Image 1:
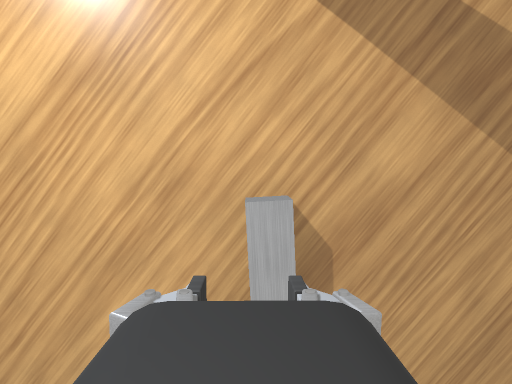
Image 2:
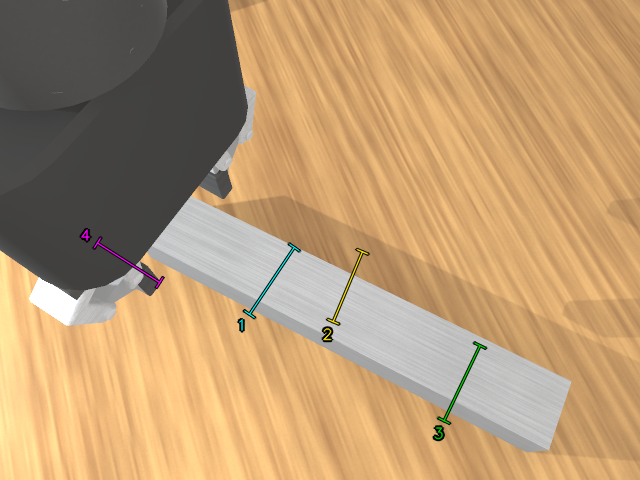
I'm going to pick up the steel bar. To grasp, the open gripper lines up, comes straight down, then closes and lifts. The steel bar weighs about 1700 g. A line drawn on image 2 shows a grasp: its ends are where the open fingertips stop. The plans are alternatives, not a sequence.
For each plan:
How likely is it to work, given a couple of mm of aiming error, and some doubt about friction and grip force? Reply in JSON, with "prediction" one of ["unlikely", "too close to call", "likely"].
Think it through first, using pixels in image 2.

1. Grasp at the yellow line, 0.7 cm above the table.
Open fingertips: [333, 321] and [362, 251]
Way in: a finger hits the steel bar at [344, 328].
Answer: {"prediction": "unlikely"}

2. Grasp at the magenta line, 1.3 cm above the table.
Open fingertips: [97, 243] and [159, 282]
Way in: clear.
Between the pads: nothing. They close 0.4 cm to the side of it.
Answer: {"prediction": "unlikely"}
